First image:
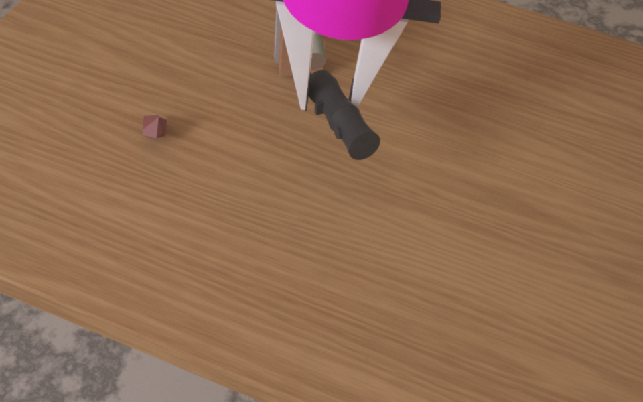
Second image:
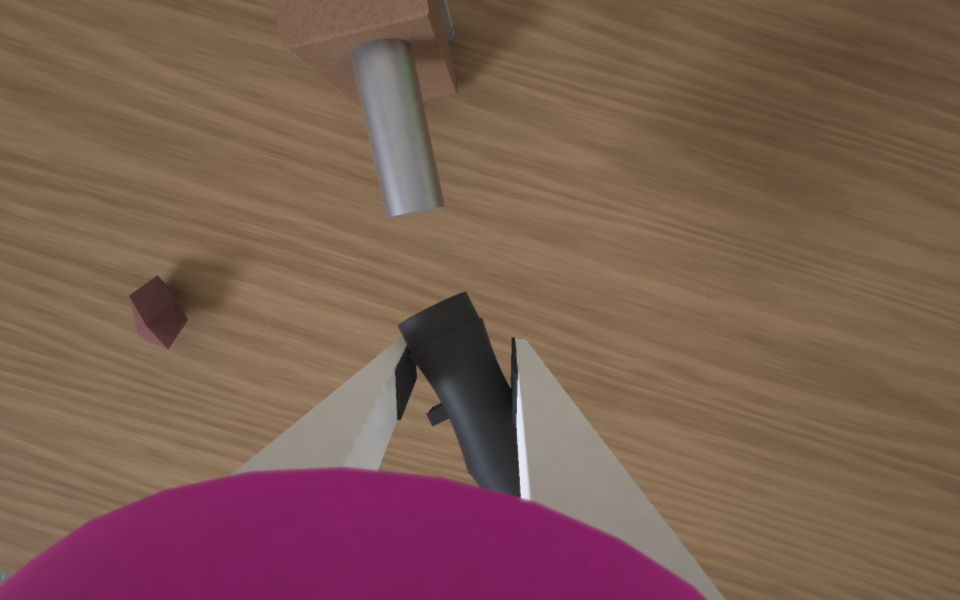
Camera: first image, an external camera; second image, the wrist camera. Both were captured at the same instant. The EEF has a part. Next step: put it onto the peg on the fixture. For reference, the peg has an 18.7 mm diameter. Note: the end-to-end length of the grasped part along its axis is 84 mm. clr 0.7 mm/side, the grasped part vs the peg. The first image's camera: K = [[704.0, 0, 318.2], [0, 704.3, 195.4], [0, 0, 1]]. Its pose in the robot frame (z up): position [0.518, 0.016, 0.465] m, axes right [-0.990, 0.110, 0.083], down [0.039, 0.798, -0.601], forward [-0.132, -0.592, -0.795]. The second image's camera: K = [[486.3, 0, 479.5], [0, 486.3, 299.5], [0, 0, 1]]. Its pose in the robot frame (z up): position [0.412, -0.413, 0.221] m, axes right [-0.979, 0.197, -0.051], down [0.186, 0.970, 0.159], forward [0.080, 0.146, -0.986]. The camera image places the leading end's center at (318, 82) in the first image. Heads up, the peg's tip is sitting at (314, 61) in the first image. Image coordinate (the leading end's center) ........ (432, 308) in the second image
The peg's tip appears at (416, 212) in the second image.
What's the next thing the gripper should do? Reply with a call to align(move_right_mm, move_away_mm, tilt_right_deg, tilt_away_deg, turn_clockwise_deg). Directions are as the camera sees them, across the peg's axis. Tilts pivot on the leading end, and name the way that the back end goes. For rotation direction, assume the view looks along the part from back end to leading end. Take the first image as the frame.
align(-0.3, 5.0, -18, 6, 0)
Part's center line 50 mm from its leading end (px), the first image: (344, 118)
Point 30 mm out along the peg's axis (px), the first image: (318, 86)
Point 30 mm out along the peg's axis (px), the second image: (436, 304)
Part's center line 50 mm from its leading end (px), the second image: (504, 451)
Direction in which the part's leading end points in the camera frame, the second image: [-0.45, -0.89, 0.04]
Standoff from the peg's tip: 30.4 mm
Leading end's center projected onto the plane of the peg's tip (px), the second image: (411, 213)
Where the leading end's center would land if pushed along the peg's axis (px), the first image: (314, 56)
